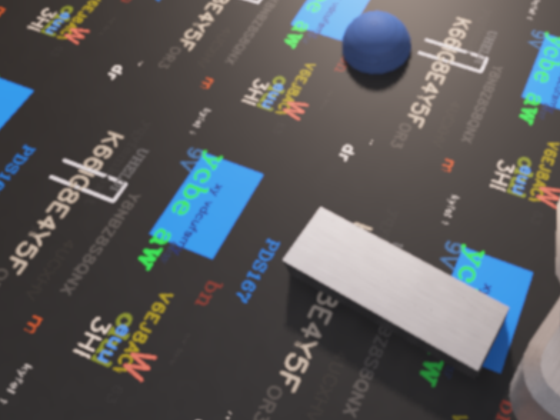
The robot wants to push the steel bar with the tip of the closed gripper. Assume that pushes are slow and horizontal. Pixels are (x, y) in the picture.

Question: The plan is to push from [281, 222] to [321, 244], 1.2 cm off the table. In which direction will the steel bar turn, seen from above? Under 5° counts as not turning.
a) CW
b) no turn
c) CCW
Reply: b
